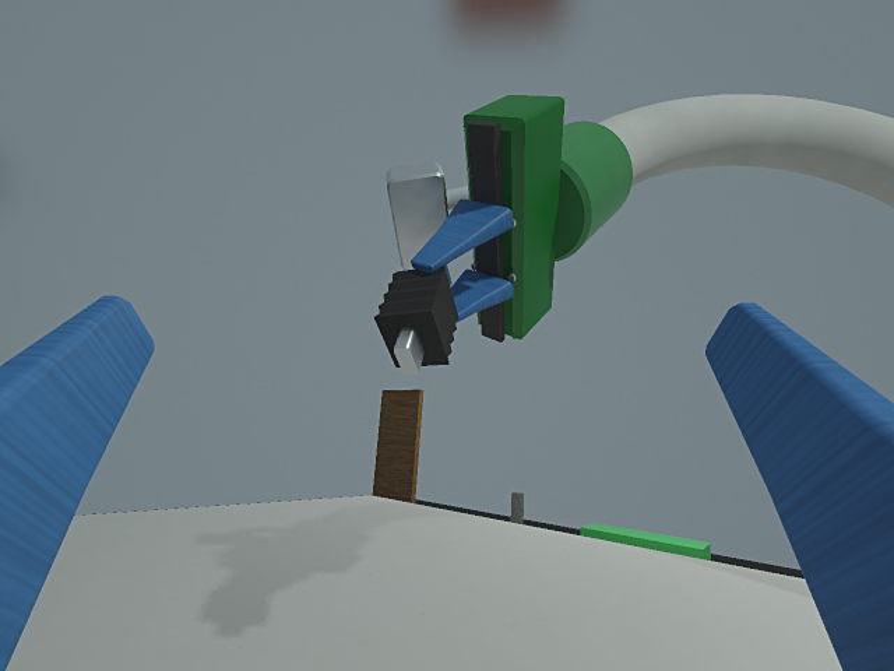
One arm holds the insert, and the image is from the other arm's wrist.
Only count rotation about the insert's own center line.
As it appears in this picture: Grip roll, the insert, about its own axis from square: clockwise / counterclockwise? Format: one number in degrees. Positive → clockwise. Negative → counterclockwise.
-8
